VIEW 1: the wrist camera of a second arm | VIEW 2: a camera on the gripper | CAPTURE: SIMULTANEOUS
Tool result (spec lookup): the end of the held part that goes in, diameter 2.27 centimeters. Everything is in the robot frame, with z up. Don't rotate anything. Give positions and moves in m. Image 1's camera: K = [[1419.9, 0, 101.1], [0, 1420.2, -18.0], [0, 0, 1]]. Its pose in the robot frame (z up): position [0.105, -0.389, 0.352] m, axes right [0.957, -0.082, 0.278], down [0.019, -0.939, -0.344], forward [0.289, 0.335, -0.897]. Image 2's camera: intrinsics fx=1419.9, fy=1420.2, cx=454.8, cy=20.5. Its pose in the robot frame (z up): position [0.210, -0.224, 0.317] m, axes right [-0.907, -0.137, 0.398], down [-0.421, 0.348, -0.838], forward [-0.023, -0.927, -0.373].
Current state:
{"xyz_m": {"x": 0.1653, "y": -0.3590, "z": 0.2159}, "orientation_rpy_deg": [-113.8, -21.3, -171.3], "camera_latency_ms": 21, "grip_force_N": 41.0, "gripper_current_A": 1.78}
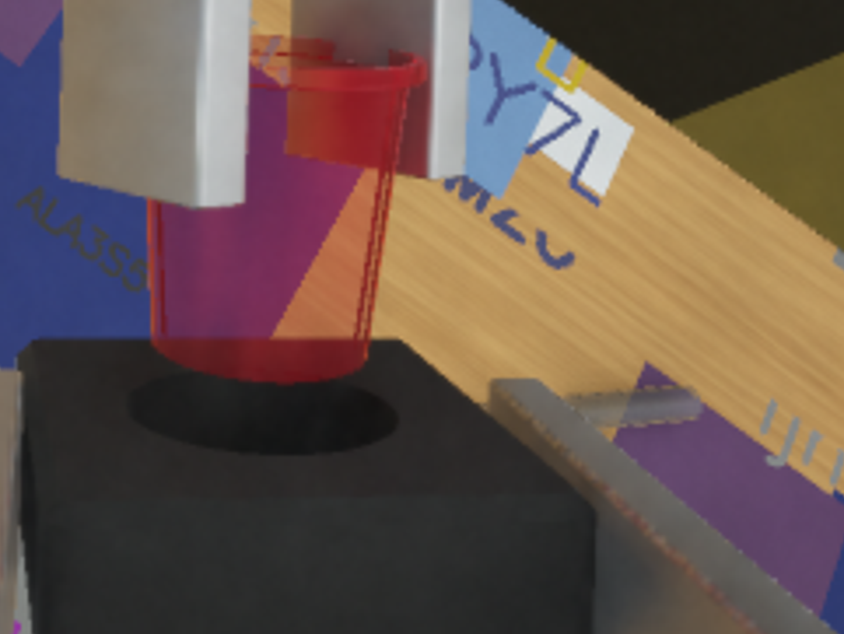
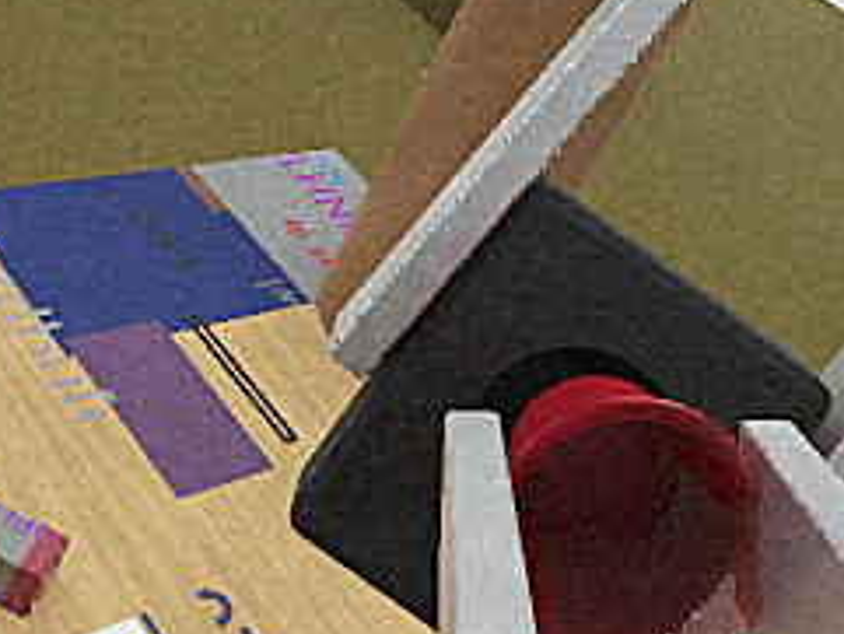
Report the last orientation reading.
[-113.8, -21.3, -171.3]
